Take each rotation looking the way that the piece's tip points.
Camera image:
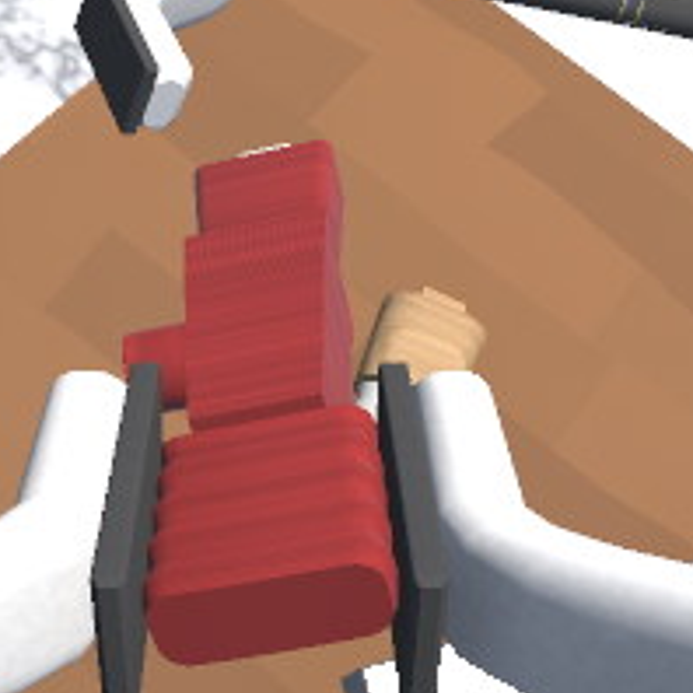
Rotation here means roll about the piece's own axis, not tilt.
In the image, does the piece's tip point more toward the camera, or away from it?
away

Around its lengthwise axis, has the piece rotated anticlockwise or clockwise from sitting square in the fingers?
anticlockwise
